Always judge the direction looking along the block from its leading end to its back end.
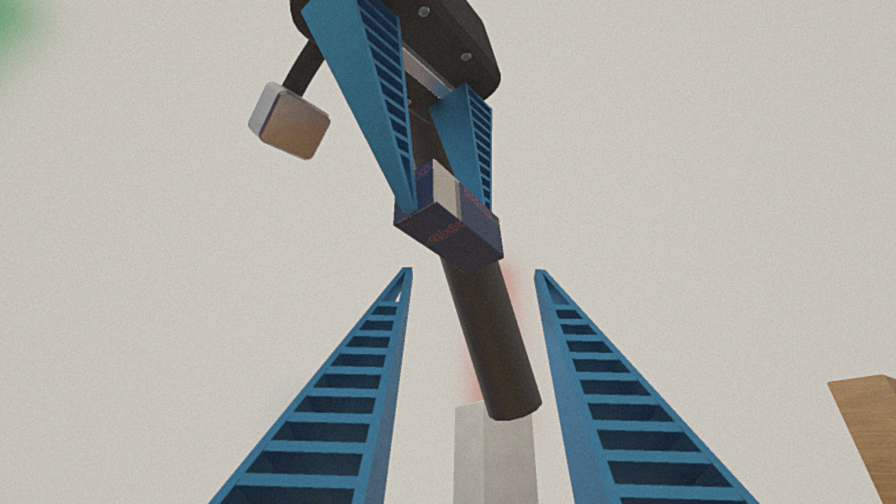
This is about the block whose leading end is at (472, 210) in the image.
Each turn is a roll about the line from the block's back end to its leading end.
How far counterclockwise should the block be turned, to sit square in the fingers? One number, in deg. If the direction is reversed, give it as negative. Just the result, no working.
+17

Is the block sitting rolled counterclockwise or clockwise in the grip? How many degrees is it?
Clockwise, 17°
